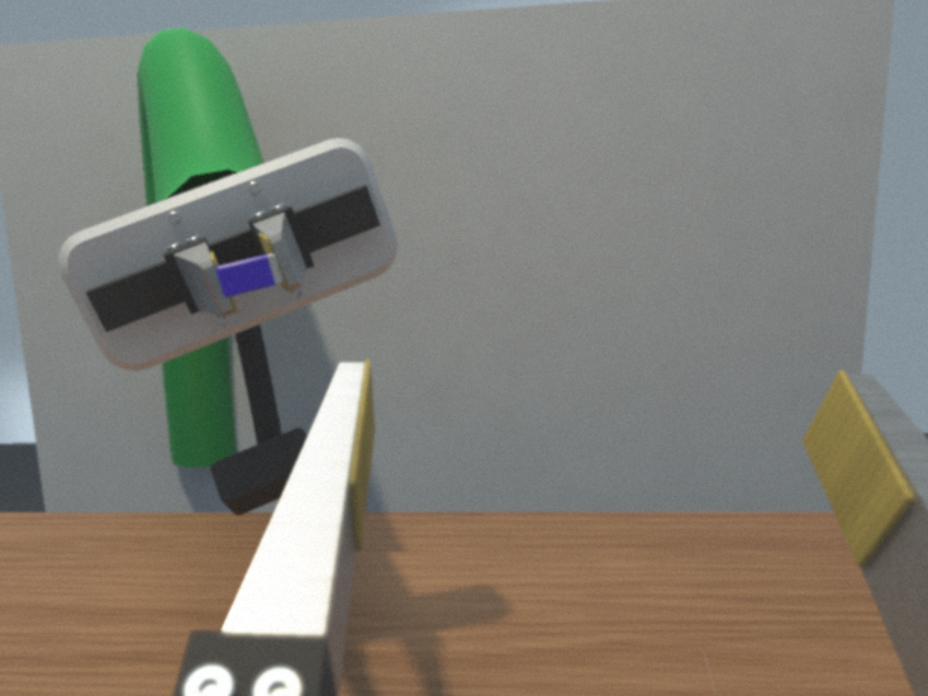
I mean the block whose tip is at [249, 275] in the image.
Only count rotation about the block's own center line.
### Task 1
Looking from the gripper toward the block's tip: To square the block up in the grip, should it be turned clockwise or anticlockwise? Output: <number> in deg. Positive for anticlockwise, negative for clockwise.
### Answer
-7
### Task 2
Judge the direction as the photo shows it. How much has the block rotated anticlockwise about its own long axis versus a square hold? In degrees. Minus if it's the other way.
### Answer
-7
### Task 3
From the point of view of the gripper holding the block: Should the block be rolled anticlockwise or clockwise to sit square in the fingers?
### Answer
Clockwise
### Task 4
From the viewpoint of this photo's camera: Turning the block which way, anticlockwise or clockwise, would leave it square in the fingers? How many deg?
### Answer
Anticlockwise, 7°
